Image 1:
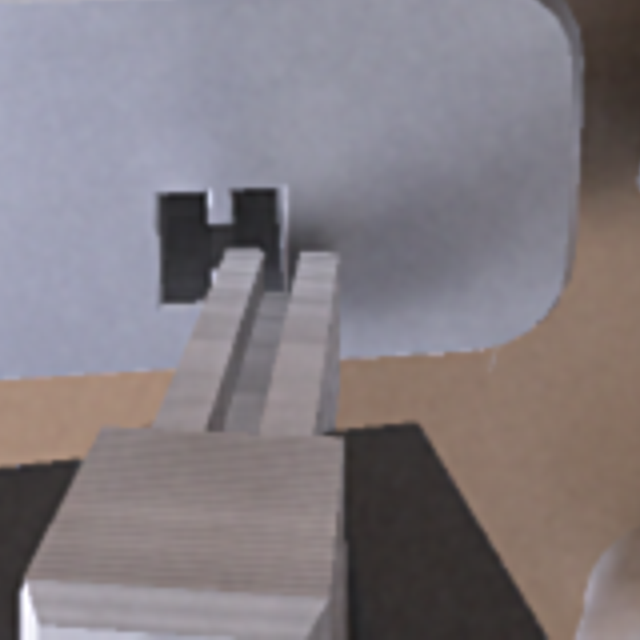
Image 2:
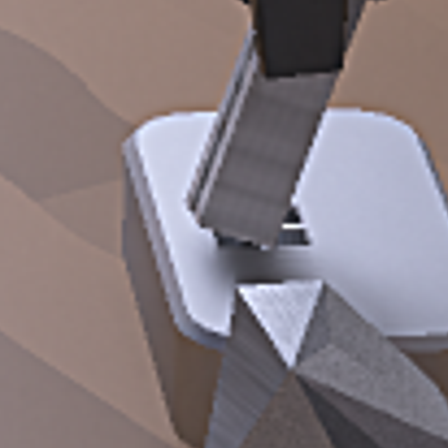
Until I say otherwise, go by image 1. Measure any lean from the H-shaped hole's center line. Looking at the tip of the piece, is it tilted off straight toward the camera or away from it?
Away
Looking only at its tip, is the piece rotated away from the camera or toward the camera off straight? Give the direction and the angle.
Away from the camera, 20.0°
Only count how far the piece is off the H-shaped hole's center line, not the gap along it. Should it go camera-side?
Yes.
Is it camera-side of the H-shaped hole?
No.
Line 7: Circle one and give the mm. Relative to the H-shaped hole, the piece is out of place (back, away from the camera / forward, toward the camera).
Back, away from the camera, 4.2 mm
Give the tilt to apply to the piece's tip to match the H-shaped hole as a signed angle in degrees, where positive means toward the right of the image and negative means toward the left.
-8.4°
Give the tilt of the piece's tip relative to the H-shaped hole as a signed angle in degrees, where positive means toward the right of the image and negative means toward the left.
+8.4°
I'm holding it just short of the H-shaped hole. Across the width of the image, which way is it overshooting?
To the right.
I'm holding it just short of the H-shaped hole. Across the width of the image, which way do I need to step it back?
To the left.
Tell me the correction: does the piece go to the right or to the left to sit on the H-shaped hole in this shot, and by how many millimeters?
To the left, 4.7 millimeters
